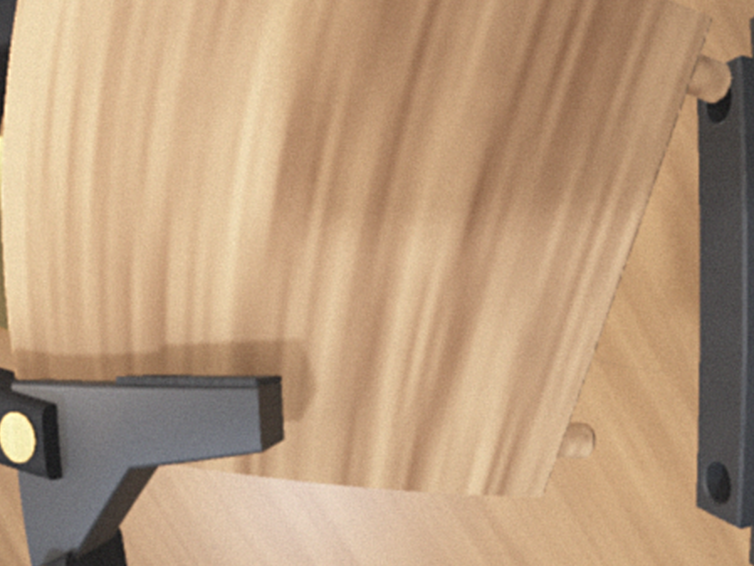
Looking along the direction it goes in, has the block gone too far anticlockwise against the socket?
No
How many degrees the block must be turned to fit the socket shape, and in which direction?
25.1° counterclockwise
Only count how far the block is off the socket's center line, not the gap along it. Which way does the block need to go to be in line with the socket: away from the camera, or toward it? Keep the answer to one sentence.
It needs to go toward the camera.
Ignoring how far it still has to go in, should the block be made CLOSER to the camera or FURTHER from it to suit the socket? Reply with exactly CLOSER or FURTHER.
CLOSER
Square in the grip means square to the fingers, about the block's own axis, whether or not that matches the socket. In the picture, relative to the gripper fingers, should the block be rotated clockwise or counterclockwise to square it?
It should be rotated counterclockwise.
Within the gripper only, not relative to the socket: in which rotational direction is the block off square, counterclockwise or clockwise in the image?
Clockwise
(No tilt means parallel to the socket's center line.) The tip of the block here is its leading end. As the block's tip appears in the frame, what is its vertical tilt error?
Tip tilted down
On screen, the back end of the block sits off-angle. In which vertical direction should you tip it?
Down
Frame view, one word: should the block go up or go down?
down
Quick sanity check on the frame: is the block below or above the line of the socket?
Above
